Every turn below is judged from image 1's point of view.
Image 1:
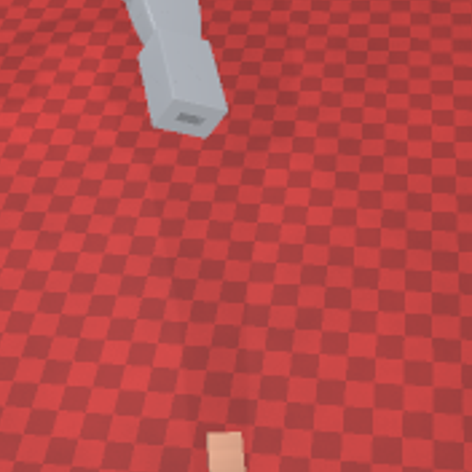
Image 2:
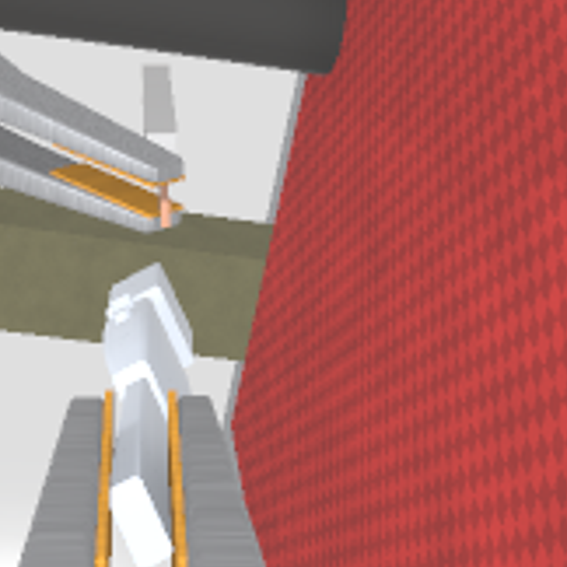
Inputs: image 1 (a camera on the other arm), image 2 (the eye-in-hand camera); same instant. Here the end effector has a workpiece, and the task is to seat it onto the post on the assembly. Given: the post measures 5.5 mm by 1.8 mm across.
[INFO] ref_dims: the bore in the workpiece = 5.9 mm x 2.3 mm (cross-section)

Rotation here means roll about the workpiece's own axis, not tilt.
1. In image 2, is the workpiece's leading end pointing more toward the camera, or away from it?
away

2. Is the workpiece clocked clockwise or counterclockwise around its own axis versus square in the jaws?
clockwise

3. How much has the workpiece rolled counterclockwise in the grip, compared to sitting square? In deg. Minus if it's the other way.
-26
